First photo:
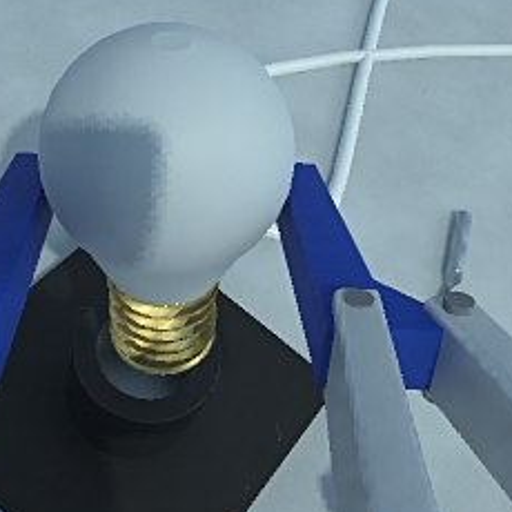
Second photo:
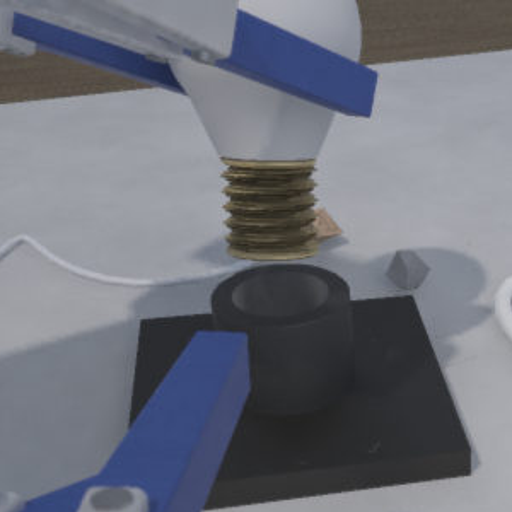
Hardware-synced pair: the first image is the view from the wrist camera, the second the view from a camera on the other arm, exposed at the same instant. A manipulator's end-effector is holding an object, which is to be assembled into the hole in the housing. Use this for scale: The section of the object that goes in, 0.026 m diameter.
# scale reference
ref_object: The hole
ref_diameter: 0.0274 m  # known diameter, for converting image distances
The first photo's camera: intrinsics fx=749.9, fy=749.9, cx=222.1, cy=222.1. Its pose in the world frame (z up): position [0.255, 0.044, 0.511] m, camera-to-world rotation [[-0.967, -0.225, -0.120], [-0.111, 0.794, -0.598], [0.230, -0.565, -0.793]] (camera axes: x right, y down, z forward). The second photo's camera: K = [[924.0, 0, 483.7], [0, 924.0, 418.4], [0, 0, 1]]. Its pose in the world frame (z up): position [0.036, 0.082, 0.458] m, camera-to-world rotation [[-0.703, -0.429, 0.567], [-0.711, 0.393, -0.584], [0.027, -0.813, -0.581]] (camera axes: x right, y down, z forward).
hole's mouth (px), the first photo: [148, 349]
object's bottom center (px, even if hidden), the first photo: [162, 334]
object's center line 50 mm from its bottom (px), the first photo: [167, 178]
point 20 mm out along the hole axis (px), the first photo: [161, 313]
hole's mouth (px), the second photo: [280, 293]
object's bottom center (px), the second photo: [273, 253]
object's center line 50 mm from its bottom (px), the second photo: [264, 58]
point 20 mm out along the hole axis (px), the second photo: [273, 228]
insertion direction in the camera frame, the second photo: [-0.03, 0.81, 0.58]
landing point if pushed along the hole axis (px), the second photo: [278, 297]
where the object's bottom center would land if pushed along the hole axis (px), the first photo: [153, 358]
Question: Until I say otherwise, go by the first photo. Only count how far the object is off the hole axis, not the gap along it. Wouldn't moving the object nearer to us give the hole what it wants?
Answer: No
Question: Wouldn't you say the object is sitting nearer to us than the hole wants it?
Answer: Yes
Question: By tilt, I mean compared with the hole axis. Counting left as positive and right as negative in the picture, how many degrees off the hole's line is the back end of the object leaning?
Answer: 12°
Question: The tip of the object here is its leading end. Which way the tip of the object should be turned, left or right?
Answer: It should be turned to the left.
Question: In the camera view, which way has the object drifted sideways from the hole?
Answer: To the right
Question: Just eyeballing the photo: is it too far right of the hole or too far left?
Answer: It's too far right.
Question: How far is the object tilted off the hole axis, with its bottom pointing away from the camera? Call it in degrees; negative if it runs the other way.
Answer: -9
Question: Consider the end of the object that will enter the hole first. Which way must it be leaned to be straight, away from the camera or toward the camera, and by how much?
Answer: Away from the camera, 9°
